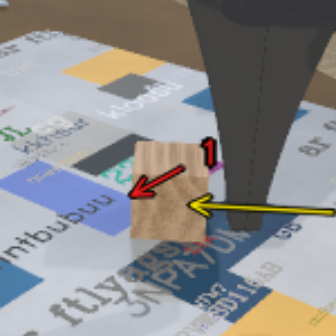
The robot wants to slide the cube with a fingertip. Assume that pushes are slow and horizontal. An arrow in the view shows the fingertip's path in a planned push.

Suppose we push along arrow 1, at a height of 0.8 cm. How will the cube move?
It slides, and turns counterclockwise by about 30° (seen from above).
